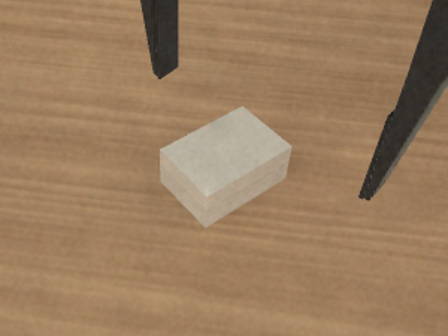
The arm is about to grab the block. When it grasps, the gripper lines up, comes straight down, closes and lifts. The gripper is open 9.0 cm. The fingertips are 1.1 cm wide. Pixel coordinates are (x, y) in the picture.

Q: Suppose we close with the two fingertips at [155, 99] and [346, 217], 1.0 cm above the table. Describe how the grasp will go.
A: It's held firmly, and lifts cleanly.
